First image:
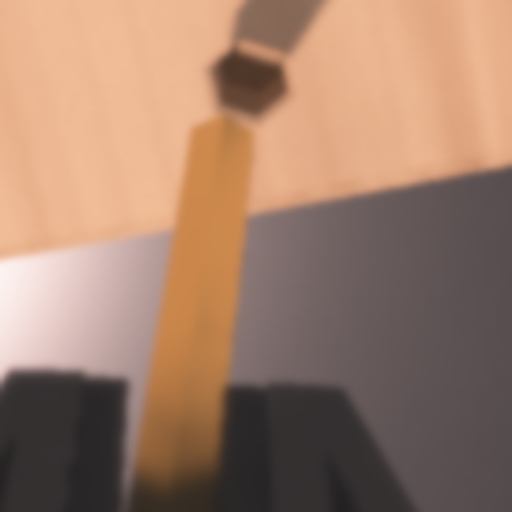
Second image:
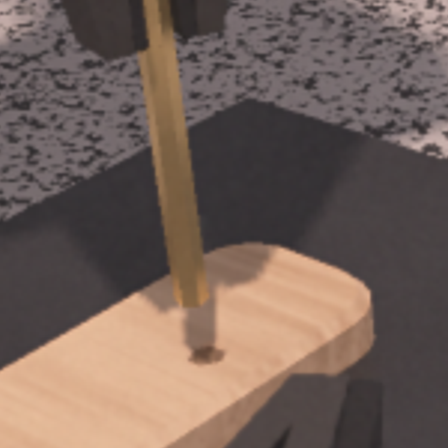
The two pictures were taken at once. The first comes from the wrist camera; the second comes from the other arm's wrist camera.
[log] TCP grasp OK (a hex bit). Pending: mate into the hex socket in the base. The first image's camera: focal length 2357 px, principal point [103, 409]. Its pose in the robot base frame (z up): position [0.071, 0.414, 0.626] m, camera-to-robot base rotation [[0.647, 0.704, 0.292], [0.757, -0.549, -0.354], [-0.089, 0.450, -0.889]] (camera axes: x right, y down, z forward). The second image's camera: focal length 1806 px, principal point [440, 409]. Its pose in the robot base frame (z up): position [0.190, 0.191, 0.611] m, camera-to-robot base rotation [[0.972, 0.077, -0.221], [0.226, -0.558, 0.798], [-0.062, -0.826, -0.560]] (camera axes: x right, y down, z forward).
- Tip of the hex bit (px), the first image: [222, 145]
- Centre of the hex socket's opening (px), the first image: [249, 80]
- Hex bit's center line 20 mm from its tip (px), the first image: [200, 302]
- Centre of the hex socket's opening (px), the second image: [206, 353]
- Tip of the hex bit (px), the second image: [191, 300]
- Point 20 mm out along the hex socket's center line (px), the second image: [185, 220]
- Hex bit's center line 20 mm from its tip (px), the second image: [172, 165]
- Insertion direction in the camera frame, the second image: [0.06, 0.83, 0.56]
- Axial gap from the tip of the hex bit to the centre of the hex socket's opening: 9.2 mm
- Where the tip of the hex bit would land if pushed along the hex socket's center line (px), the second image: [201, 360]
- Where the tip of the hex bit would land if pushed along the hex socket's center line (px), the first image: [228, 94]
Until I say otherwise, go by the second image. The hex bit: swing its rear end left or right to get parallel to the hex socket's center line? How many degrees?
1° left
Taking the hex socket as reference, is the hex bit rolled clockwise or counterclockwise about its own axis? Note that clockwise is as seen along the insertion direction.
Clockwise
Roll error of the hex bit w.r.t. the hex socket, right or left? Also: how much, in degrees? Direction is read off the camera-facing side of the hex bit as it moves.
16° left
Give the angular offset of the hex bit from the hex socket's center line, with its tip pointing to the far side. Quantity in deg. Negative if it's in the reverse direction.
4
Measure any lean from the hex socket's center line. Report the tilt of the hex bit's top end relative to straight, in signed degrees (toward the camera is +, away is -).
+4°
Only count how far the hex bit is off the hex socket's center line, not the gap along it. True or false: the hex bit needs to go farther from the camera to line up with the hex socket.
True
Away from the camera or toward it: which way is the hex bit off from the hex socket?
toward
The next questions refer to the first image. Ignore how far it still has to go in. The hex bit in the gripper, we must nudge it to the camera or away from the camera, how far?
To the camera, 1.0 mm.
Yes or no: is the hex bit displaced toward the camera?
No
